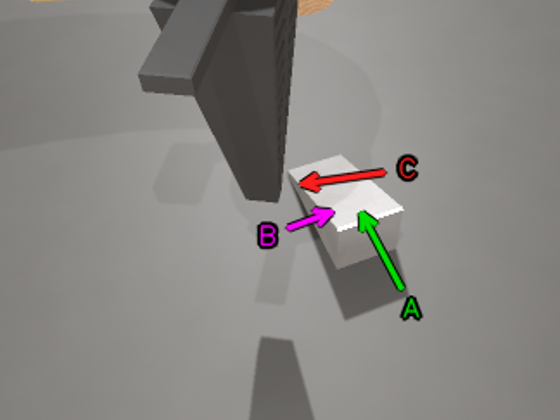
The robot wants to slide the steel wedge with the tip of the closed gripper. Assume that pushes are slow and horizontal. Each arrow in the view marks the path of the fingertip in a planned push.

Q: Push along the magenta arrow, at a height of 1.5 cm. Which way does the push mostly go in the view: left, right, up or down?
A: right

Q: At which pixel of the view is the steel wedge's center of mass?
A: [347, 209]

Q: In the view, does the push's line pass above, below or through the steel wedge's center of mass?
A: Through it

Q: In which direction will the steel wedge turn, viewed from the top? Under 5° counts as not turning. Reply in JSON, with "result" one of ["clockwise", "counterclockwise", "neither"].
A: {"result": "neither"}
